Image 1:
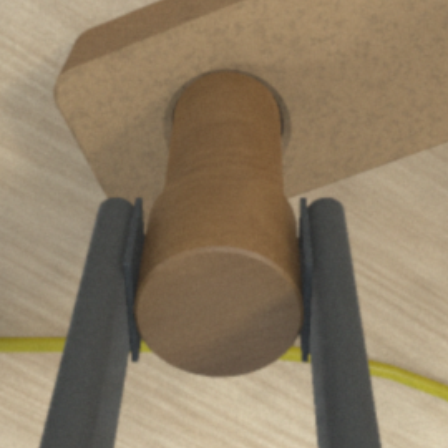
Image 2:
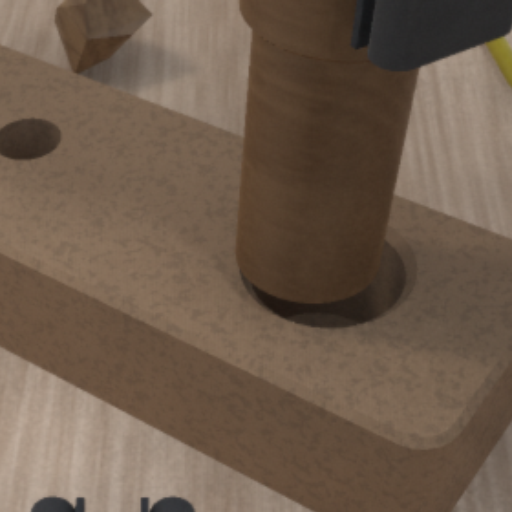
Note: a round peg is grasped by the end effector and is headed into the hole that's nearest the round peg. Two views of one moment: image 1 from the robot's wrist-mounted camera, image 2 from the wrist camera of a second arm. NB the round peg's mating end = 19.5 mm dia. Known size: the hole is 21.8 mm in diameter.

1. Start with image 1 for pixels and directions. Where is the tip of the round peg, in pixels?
x=227, y=119

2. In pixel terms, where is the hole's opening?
x=227, y=128

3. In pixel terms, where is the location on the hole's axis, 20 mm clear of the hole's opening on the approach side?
x=224, y=178

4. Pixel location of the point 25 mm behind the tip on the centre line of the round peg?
x=224, y=193

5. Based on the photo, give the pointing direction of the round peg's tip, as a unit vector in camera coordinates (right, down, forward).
[0.00, -0.51, 0.86]

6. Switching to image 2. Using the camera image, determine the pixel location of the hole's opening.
x=327, y=265

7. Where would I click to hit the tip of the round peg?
x=307, y=254

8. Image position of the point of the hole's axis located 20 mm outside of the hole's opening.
x=338, y=146

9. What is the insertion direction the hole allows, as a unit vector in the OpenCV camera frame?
[0.06, 0.62, 0.78]

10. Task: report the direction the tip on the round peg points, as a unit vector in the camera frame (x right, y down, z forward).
[0.00, 0.65, 0.76]

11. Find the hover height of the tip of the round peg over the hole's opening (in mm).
3.8

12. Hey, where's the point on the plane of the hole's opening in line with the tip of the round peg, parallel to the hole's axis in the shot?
x=305, y=275

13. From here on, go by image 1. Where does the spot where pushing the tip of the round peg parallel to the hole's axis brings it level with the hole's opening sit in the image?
x=227, y=111

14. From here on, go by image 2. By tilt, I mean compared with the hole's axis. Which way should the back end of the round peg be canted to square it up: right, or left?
It should be canted left.

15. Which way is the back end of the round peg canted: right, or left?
It's canted right.

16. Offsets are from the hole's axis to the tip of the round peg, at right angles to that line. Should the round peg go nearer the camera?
No

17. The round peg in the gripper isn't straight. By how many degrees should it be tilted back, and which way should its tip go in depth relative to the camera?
3°, tip away from the camera
